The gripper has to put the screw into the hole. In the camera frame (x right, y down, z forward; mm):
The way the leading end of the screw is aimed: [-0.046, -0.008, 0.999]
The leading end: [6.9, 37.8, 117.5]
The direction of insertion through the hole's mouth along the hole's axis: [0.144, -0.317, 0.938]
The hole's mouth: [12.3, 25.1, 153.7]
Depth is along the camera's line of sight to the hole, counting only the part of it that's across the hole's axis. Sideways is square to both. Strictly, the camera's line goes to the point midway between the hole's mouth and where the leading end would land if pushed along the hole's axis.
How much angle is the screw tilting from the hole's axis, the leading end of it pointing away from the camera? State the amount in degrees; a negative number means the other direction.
19.4

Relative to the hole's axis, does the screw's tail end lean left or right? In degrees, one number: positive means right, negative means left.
8.6

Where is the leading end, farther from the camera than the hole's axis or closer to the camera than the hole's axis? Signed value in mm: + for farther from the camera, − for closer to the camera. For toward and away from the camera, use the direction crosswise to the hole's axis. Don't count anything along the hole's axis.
0.5

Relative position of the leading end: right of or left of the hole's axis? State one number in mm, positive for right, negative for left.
0.2
